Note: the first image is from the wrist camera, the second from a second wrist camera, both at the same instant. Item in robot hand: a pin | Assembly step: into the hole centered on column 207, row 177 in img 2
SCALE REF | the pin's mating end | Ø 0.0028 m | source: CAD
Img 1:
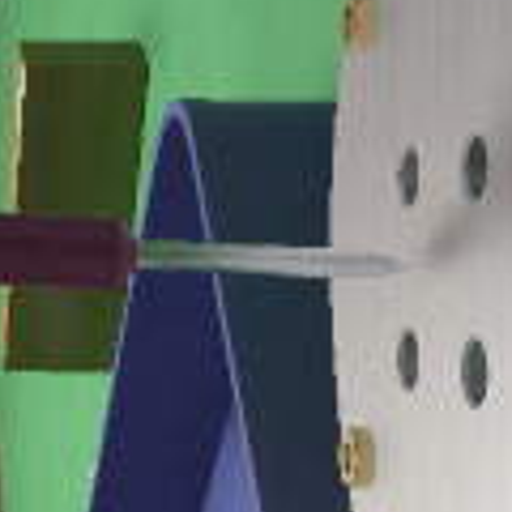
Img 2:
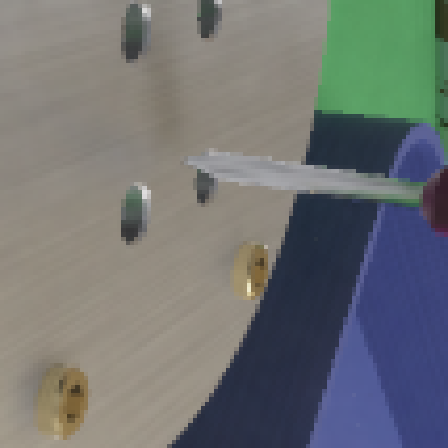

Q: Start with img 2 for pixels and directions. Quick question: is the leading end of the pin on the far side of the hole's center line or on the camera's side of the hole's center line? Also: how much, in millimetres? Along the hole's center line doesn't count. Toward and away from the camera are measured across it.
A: 9.6 mm to the camera's side

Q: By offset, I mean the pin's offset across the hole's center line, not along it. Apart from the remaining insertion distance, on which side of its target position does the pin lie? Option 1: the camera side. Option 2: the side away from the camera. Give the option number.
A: 1
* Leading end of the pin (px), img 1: x=409, y=266
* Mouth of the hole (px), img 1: x=407, y=359
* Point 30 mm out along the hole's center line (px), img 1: x=94, y=352
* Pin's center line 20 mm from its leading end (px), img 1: x=194, y=257
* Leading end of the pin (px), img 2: x=183, y=160
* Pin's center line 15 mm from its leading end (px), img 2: x=324, y=181
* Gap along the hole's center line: 1.1 mm
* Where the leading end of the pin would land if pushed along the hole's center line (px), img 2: x=173, y=159
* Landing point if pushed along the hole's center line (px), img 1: x=420, y=266

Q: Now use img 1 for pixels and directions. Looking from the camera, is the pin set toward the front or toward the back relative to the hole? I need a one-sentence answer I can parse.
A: It is set toward the front.
